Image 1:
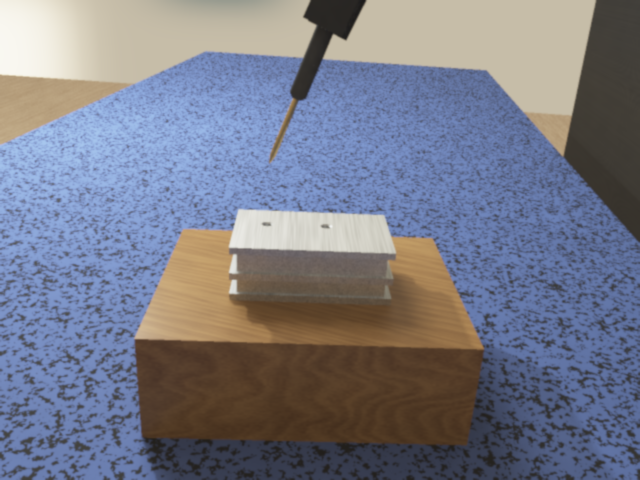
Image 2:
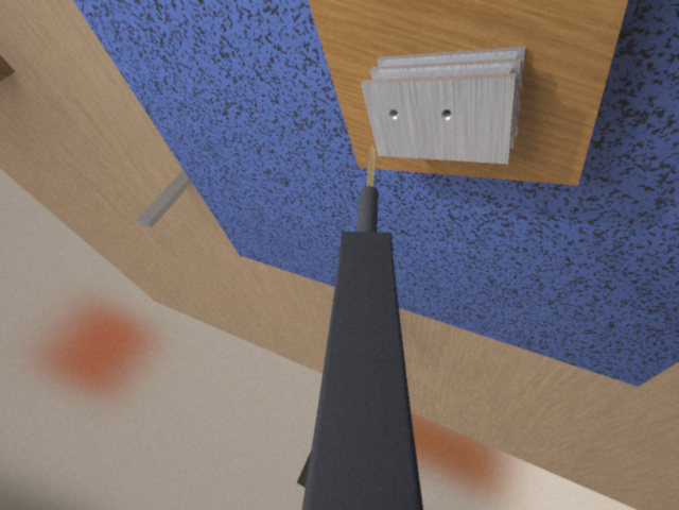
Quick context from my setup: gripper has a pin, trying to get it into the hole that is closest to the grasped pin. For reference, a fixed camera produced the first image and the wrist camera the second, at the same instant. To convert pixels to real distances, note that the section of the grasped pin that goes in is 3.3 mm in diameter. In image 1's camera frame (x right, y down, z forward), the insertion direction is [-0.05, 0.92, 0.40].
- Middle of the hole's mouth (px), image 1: (267, 224)
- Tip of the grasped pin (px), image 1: (269, 163)
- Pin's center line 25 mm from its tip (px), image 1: (287, 119)
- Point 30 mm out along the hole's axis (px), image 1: (268, 169)
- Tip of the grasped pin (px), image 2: (372, 145)
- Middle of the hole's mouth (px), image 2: (393, 114)
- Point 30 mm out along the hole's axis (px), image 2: (374, 146)
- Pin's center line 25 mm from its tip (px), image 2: (370, 175)
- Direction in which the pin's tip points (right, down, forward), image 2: [0.09, -0.78, 0.61]
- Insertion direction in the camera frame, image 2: [0.42, -0.77, 0.47]
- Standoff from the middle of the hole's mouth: 32.6 mm
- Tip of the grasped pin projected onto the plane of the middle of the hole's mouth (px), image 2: (393, 110)
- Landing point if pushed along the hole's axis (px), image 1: (268, 222)
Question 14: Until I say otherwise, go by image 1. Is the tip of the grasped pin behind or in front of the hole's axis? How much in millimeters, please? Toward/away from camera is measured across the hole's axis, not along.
2.4 mm behind
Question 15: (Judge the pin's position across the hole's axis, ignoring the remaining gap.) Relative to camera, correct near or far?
Near
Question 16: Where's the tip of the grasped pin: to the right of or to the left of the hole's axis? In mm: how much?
0.4 mm right
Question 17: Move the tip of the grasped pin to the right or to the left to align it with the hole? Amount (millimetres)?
0.4 mm left
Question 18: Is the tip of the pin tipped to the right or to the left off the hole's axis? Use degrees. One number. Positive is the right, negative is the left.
-20.5
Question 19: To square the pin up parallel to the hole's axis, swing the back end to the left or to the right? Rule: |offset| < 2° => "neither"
Left
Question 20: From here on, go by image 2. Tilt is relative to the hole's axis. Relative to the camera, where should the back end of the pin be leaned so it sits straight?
Away from the camera
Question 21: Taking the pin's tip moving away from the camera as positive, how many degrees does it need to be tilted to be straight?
-13.0°
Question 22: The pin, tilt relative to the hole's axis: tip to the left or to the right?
Left
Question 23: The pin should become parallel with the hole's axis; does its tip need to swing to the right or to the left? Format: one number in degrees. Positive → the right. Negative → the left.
16.0
